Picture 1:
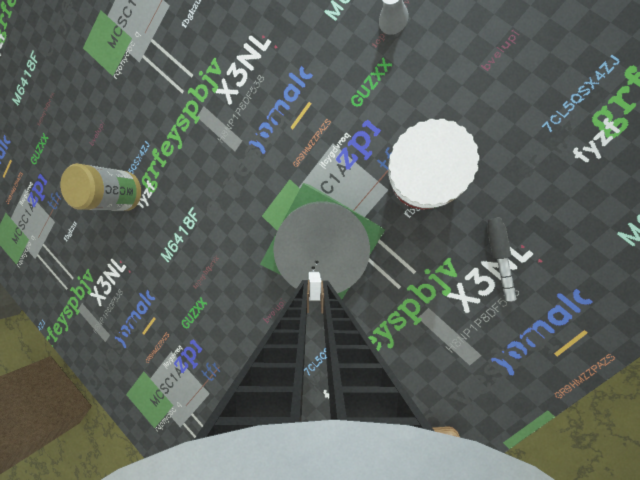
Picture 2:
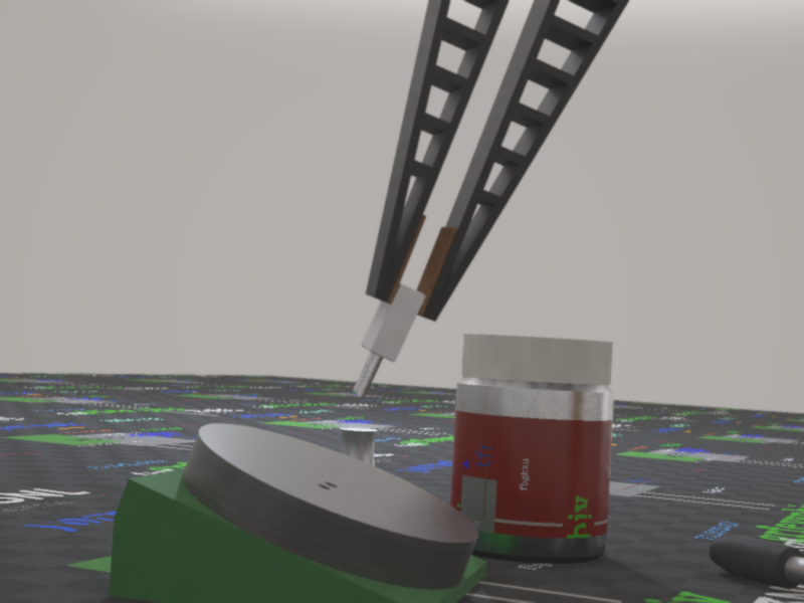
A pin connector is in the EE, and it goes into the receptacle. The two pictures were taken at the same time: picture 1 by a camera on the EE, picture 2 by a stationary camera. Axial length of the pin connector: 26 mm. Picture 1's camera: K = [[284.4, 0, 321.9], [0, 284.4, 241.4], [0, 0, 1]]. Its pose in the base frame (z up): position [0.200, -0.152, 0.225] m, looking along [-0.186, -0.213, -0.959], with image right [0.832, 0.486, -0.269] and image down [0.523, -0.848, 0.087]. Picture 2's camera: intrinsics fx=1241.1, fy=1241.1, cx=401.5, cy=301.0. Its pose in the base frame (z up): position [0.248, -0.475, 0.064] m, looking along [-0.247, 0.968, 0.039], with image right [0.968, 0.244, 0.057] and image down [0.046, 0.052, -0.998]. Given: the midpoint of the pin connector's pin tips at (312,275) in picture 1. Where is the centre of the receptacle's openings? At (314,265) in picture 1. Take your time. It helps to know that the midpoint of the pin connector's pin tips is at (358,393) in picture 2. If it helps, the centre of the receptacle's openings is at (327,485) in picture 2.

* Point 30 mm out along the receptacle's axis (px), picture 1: (313,281)
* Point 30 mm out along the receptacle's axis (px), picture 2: (376,359)
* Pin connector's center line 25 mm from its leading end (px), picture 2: (406,290)
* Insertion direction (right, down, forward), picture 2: [-0.36, 0.93, 0.04]
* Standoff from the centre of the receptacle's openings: 21.5 mm
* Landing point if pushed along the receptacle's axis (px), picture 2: (324,484)
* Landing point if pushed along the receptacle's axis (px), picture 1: (313,265)

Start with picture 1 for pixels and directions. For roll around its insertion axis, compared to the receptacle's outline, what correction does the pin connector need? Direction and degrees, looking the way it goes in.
Clockwise 27°

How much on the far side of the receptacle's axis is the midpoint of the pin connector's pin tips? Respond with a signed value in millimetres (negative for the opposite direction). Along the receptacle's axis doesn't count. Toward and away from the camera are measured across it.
-0.1

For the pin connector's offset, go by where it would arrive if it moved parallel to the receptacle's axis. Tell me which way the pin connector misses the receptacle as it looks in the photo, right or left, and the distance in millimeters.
Left, 0.8 millimeters

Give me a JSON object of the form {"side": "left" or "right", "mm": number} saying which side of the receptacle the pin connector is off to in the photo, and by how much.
{"side": "left", "mm": 0.8}

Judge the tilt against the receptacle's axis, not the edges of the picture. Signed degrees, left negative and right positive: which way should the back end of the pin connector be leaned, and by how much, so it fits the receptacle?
-4°

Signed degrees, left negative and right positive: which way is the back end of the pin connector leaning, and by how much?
+4°
